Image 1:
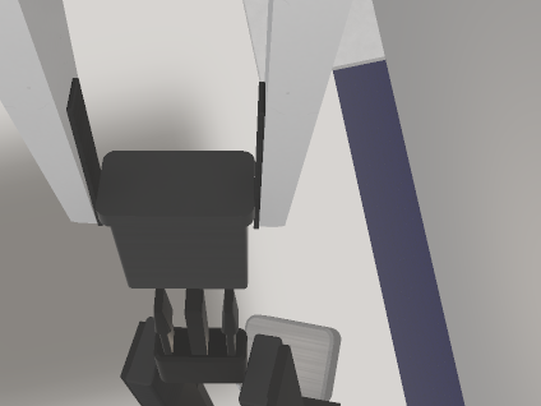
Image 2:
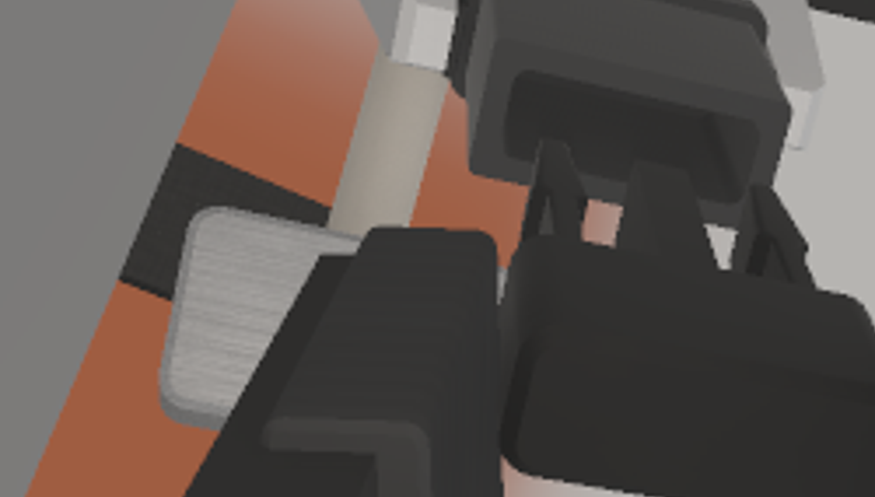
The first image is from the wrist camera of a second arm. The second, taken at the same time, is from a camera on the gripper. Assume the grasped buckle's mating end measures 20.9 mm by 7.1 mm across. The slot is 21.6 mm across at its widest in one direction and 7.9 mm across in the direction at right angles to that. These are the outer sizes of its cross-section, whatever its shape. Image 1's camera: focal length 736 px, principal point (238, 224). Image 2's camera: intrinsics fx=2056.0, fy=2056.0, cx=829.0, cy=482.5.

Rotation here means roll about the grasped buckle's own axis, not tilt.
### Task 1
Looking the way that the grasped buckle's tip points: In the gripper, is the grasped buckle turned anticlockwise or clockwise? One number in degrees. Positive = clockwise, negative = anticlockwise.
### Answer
13
